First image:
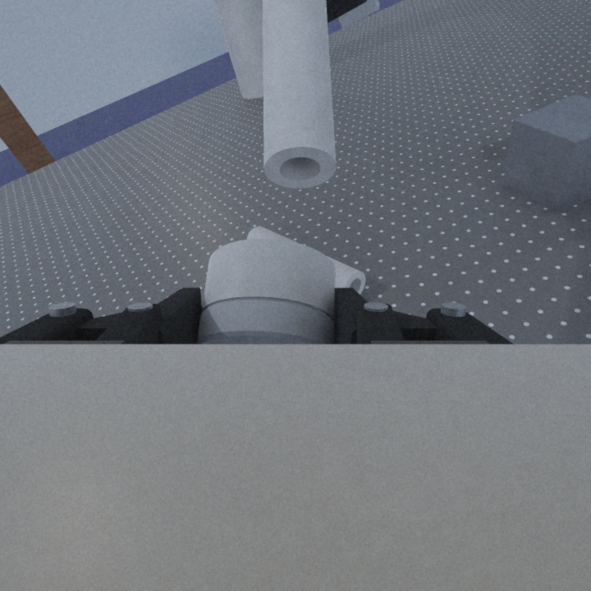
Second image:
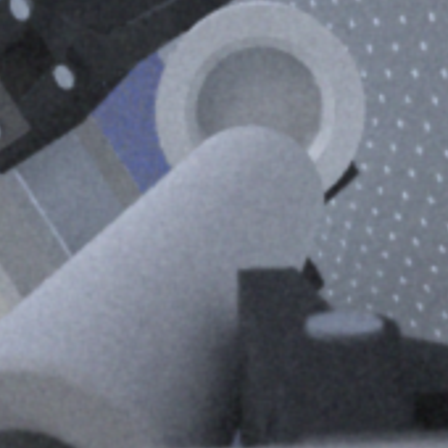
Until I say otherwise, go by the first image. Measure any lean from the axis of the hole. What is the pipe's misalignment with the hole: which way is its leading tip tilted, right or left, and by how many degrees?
Right, 5 degrees

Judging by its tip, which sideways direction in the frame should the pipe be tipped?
Left

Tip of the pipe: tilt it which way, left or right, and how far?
5° to the left

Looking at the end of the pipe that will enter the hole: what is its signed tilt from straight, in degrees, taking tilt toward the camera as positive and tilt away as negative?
-8°

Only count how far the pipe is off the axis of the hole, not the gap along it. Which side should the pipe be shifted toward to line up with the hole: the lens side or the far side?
the far side

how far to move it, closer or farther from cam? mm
farther, 7 mm

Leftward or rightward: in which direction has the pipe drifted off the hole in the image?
Rightward

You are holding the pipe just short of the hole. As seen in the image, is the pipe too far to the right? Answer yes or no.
Yes

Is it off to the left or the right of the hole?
right
